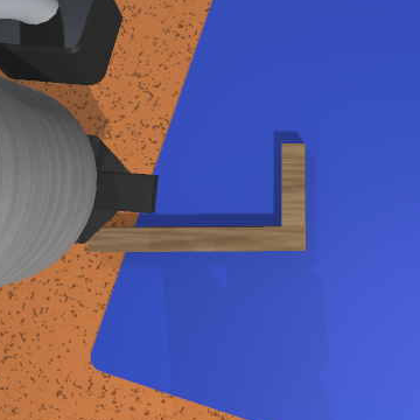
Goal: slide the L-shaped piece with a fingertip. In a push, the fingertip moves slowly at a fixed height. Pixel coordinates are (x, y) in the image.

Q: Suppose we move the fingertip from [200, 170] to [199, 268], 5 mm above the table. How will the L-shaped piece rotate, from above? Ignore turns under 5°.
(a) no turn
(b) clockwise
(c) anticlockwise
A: c
